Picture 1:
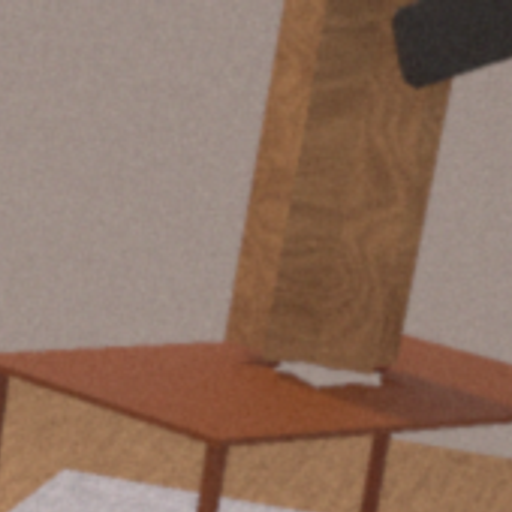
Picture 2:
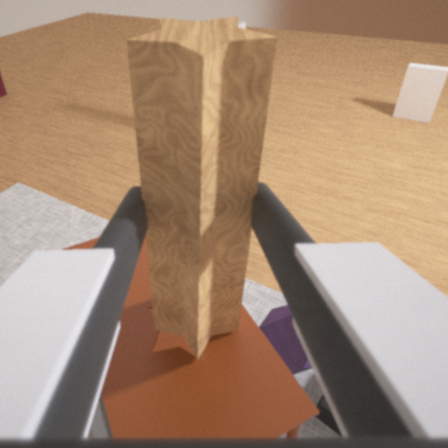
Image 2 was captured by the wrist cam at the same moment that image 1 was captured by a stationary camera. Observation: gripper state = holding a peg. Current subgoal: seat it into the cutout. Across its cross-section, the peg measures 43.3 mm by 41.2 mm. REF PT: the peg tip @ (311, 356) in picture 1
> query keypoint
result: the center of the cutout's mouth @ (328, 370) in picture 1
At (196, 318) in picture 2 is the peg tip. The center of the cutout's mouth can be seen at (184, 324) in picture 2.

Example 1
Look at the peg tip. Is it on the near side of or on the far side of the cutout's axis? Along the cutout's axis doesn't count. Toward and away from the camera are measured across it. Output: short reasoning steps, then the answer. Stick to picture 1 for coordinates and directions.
Picture 1: tip at (311, 356), cutout at (328, 370)
Picture 2: tip at (196, 318), cutout at (184, 324)
Let g be the gap along the axis, d the offset away from picture 1's camera, and s the offset to the right in picture 1
s ≈ -4.6 mm
In picture 1 it looks 2.9 mm out along the axis: 0.98 g + 0.18 d = 2.9
In picture 2 it looks 6.5 mm across the axis (right is positive): 0.9 d - 0.44 s = 6.5
Solving: g = 2.0 mm, d = 5.0 mm
Answer: Far side

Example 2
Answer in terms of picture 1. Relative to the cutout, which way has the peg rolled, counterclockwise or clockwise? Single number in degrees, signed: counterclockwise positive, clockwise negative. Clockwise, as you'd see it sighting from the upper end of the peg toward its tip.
-25

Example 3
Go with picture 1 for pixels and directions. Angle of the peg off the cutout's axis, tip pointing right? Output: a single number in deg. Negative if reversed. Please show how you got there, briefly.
Tip at (311, 356)
50 mm back along its center line: (350, 152)
If it were straight, that would be at (345, 152)
The difference has a component of 4.6 px right
At about 4.19 px/mm, that's 4.6 / 4.19 = 1.1 mm
Its upper end leans asin(1.1 / 50) = 1° that way, so its tip points left
Answer: -1

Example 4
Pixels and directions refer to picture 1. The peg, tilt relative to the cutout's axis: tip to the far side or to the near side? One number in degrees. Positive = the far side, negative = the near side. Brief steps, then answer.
If it were straight, the peg would be seen about 80° from end-on
It's seen about 82° from end-on
Its upper end leans 82 - 80 = 2° to the far side, so its tip points to the near side
Answer: -2
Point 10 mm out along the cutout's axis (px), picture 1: (335, 330)
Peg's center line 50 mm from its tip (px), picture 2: (197, 254)
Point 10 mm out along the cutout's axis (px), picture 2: (183, 312)
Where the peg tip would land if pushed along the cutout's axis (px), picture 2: (196, 320)
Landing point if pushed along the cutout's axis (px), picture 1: (310, 364)
